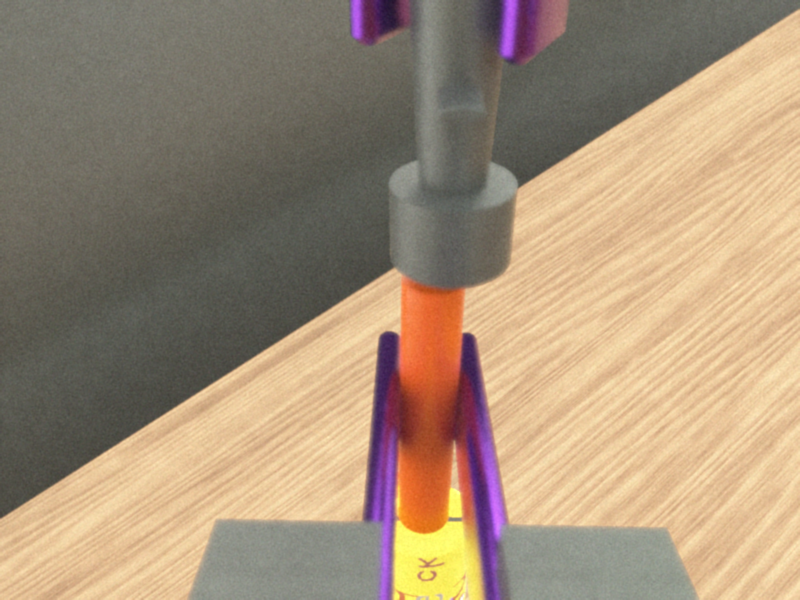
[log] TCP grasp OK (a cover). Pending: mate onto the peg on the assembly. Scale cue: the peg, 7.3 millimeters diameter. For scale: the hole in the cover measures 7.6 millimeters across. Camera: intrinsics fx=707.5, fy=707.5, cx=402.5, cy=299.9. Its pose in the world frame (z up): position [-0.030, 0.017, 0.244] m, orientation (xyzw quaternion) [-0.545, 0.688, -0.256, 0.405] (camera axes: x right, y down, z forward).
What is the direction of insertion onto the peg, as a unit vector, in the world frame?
[0.00, 0.29, -0.96]

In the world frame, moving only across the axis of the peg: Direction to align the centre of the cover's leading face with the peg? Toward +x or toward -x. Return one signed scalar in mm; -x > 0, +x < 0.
-0.9

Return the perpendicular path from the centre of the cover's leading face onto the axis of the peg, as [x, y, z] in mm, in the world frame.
[0.9, 1.5, 0.5]

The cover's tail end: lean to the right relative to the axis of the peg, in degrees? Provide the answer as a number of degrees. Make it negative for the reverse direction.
-1

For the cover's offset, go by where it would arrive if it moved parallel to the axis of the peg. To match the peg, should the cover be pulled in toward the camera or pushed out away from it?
Pushed out

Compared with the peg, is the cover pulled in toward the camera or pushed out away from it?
Pulled in

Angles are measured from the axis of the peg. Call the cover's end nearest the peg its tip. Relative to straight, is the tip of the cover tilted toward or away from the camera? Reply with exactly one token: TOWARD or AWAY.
AWAY
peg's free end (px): (433, 277)
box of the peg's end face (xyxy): [401, 261, 465, 294]
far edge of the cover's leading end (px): (451, 228)
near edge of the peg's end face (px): (432, 294)
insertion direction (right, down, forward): [-0.01, 0.84, 0.55]
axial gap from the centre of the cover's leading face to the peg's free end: 3.1 mm
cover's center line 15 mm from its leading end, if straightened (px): (458, 124)
